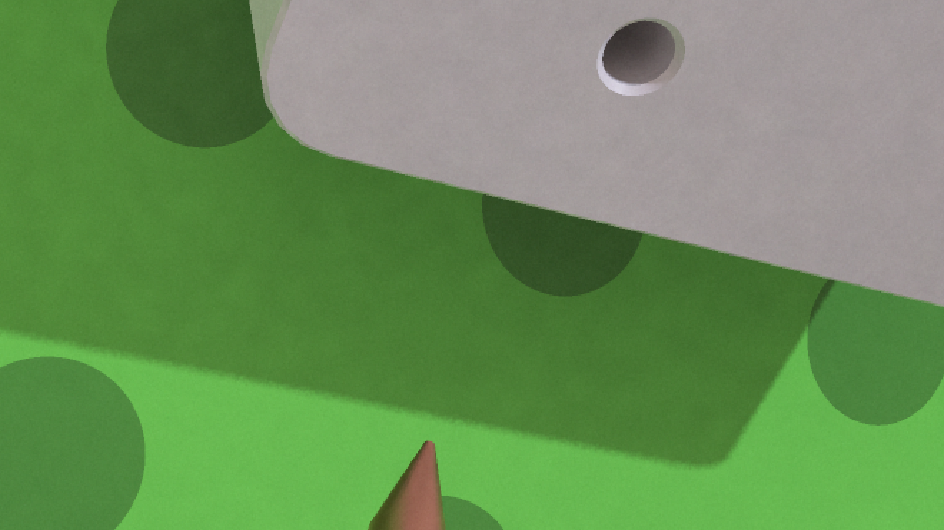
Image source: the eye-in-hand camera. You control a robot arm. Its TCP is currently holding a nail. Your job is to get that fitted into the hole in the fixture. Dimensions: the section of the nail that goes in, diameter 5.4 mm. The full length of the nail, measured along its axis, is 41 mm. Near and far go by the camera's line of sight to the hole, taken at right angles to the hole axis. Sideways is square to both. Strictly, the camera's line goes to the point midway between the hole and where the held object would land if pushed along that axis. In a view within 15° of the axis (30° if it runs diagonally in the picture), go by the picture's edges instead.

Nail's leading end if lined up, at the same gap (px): (747, 234)
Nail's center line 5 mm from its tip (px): (416, 501)

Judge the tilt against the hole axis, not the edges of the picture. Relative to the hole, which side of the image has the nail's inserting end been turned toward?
Right

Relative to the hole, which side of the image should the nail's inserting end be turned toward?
Left
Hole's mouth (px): (641, 57)

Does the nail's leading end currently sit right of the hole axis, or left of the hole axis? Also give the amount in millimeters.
Left, 25 mm
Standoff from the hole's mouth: 23 mm
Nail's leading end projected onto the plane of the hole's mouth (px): (380, 244)
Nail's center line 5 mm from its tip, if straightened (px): (442, 498)
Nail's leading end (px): (429, 444)
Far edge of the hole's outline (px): (650, 86)

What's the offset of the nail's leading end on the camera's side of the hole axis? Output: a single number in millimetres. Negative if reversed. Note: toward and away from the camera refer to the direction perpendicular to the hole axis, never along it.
-8

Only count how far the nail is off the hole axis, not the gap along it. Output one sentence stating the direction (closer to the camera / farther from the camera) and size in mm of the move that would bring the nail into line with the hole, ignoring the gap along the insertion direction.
Move it 8 mm closer to the camera.
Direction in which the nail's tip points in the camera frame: [0.24, -0.61, 0.76]
